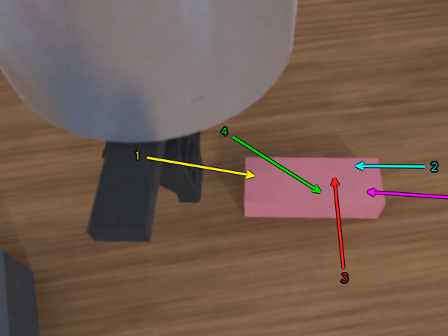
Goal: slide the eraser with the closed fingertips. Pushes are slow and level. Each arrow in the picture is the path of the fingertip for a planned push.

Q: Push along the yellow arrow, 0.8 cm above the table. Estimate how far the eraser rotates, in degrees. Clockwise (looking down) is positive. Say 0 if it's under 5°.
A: 0
